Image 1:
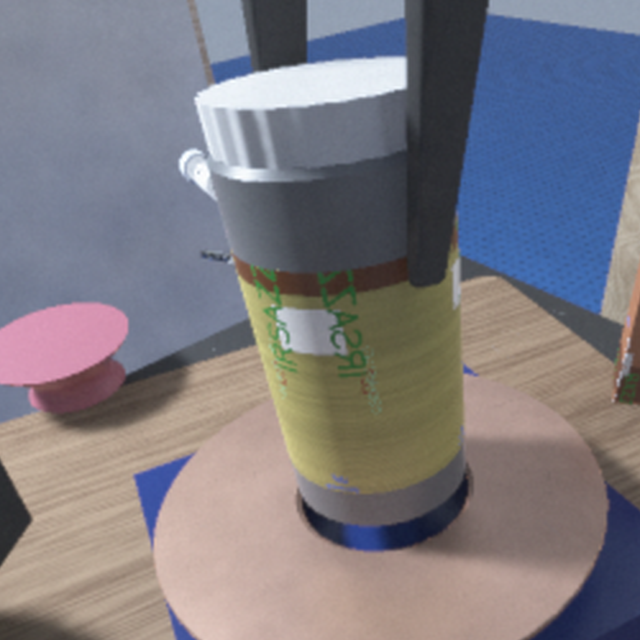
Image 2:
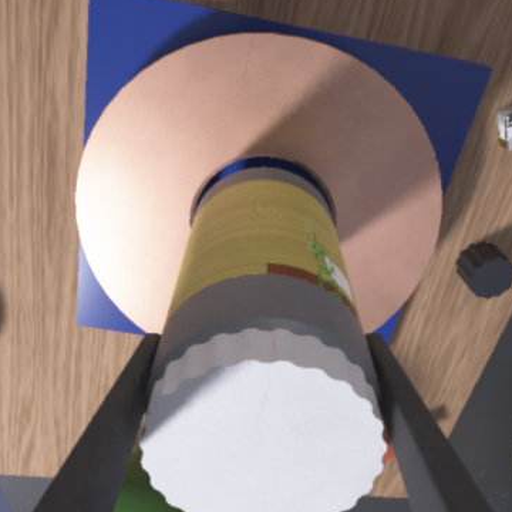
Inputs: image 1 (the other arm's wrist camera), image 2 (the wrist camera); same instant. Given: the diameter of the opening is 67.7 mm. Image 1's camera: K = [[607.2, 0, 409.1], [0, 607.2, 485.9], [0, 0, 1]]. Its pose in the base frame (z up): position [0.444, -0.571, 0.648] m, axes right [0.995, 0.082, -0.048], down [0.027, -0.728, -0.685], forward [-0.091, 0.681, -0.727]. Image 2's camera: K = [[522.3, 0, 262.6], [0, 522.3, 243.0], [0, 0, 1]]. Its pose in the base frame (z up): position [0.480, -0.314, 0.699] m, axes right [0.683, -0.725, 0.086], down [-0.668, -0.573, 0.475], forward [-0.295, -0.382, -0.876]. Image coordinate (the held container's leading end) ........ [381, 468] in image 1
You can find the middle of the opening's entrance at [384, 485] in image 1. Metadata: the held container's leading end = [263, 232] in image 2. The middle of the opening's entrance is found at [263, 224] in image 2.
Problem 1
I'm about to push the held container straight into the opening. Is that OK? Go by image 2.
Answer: Yes. It's lined up and straight, so slide it straight in.
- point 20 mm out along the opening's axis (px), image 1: [378, 446]
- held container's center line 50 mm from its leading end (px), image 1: [364, 356]
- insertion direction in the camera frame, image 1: [0.09, 0.74, 0.67]
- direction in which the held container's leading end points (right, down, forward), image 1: [0.09, 0.74, 0.67]
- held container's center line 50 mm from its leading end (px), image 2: [263, 289]
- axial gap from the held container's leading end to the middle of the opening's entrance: 8.9 mm
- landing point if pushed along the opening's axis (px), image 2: [263, 224]
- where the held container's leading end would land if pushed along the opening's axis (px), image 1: [384, 485]
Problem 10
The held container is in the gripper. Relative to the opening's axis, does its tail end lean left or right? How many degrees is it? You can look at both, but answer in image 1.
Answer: 0 deg
